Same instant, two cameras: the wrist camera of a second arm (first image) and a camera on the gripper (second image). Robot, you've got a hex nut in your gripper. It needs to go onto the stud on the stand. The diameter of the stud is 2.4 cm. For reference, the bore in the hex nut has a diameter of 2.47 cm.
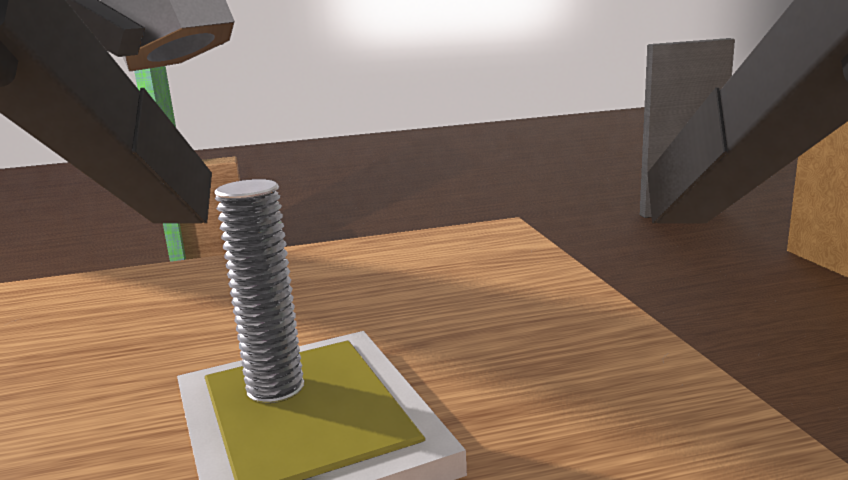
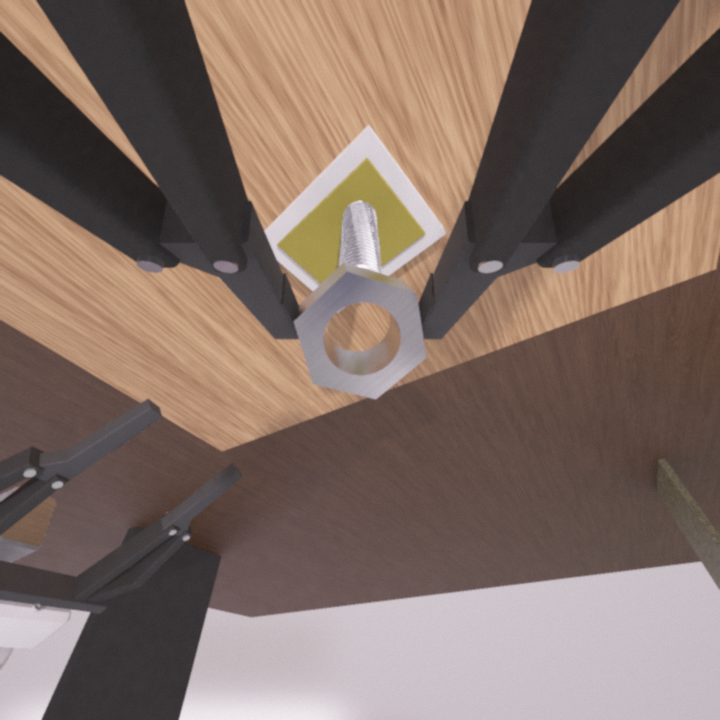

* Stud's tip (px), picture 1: [246, 186]
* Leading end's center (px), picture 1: [181, 47]
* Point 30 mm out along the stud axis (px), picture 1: [234, 105]
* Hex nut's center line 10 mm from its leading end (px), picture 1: [169, 20]
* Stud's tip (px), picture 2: [360, 285]
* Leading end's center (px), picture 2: [357, 321]
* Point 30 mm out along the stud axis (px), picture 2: [360, 322]
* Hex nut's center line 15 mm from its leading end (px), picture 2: [361, 334]
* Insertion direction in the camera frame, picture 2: [0.00, -0.69, 0.73]
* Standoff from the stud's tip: 51.0 mm
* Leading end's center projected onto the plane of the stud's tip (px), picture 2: [357, 254]
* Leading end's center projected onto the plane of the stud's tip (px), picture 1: [204, 186]
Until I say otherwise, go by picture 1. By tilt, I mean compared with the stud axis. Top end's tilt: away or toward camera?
away
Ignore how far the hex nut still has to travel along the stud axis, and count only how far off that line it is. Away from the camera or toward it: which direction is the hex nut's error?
Away from the camera.
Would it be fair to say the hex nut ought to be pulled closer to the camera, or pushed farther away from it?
pulled
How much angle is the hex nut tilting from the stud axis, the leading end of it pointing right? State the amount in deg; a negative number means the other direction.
15
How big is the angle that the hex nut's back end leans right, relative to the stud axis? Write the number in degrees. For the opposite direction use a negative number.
-15
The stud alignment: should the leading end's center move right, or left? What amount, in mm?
15.2 mm right
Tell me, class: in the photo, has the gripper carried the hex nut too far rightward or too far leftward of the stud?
It has carried it too far leftward.
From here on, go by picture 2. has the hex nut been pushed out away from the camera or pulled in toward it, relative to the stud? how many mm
pulled in toward the camera, 17.6 mm
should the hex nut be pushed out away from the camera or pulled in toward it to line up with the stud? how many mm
pushed out away from the camera, 17.6 mm
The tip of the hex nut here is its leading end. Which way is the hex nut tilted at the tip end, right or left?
Left
